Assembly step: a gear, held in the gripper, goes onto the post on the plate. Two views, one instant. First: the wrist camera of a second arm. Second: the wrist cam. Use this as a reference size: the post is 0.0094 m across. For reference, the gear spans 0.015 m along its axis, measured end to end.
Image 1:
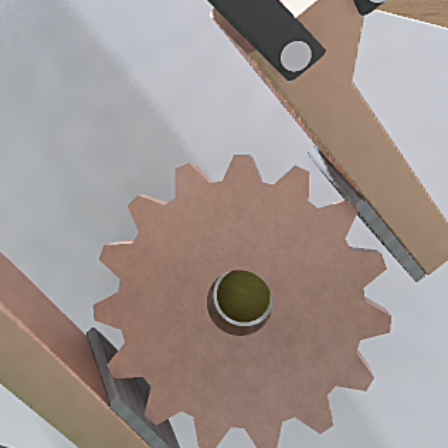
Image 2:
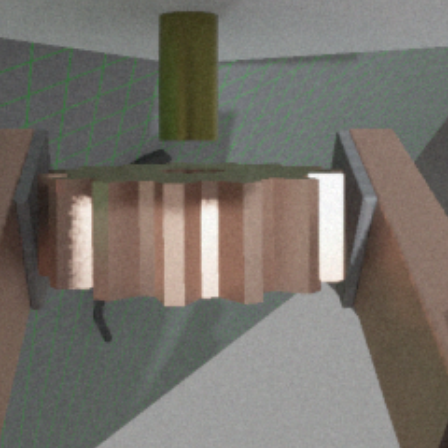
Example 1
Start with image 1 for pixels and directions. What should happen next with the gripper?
It's lined up and straight, so push it straight on.
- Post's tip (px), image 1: (243,295)
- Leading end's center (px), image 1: (243,295)
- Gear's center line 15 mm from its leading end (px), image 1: (239,302)
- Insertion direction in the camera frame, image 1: [0.17, 0.08, 0.98]
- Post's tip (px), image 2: (188,140)
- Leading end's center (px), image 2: (191,170)
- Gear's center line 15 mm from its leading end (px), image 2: (192,265)
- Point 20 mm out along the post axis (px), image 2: (188,267)
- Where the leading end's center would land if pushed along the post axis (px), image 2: (191,140)
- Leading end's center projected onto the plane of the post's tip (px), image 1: (245,293)
